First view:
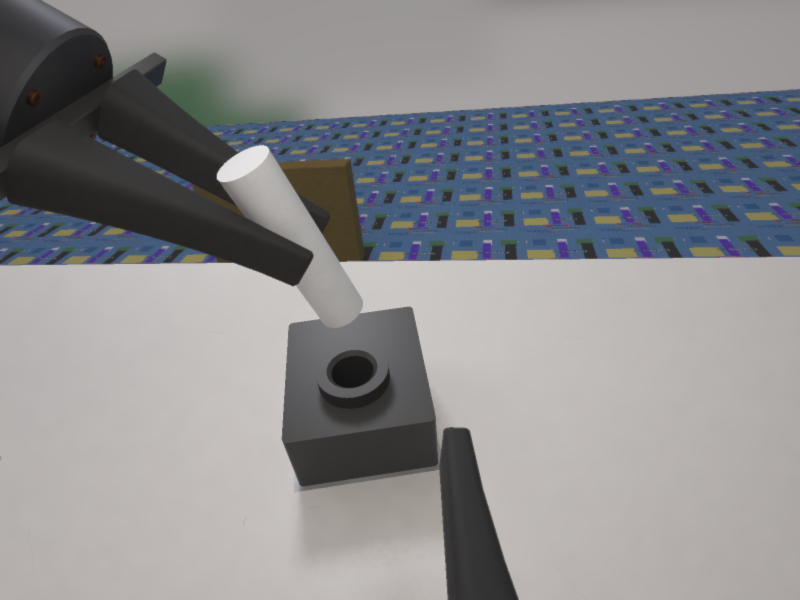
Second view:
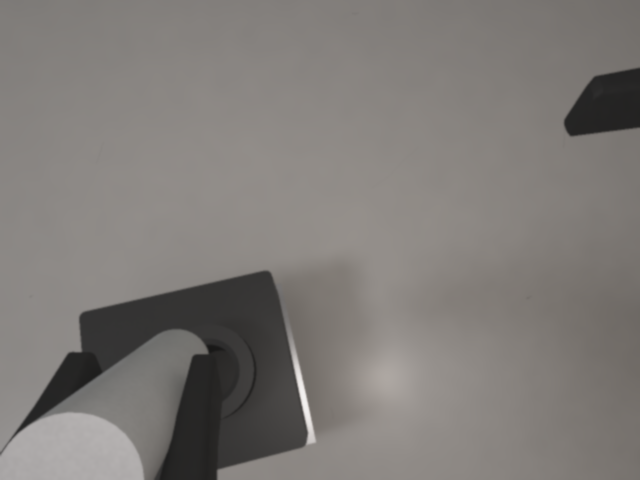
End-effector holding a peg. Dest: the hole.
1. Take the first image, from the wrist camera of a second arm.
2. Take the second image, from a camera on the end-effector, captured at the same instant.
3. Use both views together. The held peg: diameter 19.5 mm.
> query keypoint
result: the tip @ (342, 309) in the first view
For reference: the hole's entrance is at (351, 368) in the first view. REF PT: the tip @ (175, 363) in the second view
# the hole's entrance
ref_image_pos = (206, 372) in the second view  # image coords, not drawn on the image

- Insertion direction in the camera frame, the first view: [0.08, 0.75, 0.65]
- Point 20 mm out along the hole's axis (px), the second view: (192, 368)
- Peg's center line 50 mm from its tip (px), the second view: (123, 422)
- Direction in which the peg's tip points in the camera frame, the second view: [-0.11, 0.04, 0.99]
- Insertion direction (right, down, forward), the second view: [-0.01, 0.32, 0.95]
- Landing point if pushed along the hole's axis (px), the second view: (202, 369)
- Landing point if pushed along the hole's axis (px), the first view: (353, 366)
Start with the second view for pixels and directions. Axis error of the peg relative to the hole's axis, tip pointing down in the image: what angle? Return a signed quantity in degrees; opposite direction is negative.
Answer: -16
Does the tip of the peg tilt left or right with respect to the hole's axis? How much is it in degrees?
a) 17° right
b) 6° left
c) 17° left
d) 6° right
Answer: b
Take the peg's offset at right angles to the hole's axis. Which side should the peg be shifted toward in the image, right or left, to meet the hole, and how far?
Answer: Right, 1 mm
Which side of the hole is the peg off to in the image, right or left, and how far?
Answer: Left, 1 mm
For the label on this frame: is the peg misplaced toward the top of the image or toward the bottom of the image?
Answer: Top
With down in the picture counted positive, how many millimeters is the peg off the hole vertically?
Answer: -1 mm
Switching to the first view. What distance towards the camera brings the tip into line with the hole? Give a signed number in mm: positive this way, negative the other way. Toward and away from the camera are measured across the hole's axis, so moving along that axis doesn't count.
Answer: 1
